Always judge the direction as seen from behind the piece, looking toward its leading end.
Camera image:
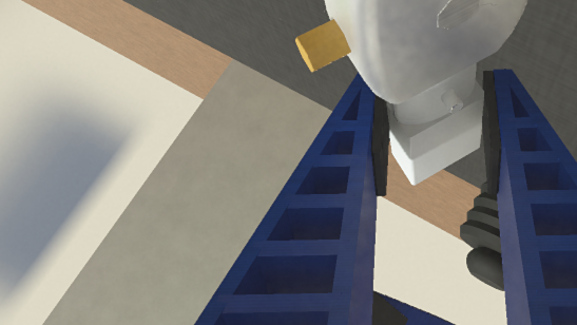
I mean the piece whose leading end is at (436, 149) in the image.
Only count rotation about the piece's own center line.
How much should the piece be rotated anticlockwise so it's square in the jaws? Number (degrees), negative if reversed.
-31

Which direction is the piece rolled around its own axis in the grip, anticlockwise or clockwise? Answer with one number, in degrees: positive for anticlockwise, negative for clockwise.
31
